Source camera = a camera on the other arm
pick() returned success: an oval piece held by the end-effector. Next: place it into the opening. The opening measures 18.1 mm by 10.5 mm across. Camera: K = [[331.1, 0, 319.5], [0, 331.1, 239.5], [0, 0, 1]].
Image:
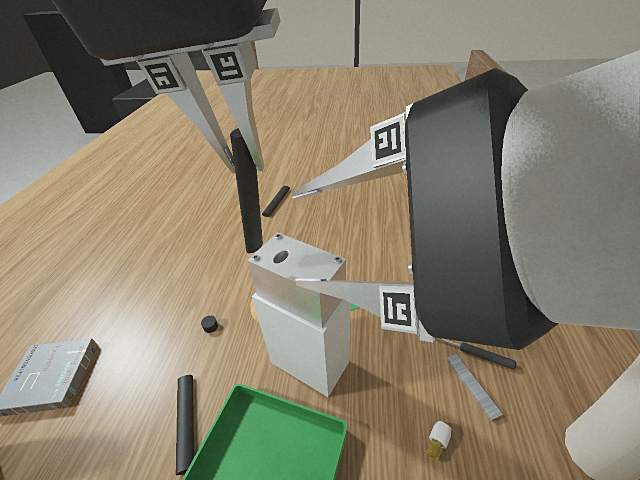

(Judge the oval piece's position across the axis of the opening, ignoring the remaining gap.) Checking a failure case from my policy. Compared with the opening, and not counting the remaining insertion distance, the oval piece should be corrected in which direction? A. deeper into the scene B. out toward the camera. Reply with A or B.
A

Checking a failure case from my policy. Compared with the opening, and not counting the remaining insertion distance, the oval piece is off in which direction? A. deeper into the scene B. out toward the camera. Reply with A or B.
B

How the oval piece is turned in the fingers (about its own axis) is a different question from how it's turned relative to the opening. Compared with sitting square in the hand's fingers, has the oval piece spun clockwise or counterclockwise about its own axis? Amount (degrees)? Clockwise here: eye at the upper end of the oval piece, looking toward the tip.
25° clockwise

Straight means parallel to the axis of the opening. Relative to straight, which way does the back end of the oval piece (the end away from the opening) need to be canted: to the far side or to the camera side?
Far side

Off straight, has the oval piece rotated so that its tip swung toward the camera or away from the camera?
Away from the camera

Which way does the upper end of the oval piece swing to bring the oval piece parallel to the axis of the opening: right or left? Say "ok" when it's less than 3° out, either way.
left

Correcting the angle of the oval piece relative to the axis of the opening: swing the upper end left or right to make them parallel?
left

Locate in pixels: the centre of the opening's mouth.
[281, 256]

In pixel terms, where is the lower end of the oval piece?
[254, 246]

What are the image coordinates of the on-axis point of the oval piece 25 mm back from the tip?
[252, 223]

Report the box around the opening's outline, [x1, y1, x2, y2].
[273, 250, 288, 263]

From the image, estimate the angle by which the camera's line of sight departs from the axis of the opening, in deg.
47

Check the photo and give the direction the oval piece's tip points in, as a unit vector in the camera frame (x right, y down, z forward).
[-0.06, 0.71, 0.71]

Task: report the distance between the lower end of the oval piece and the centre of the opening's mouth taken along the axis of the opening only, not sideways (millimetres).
25.8

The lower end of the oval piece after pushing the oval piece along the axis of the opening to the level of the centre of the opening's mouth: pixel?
[259, 268]

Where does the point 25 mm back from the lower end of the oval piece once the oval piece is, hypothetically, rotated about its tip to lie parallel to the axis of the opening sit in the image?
[248, 222]
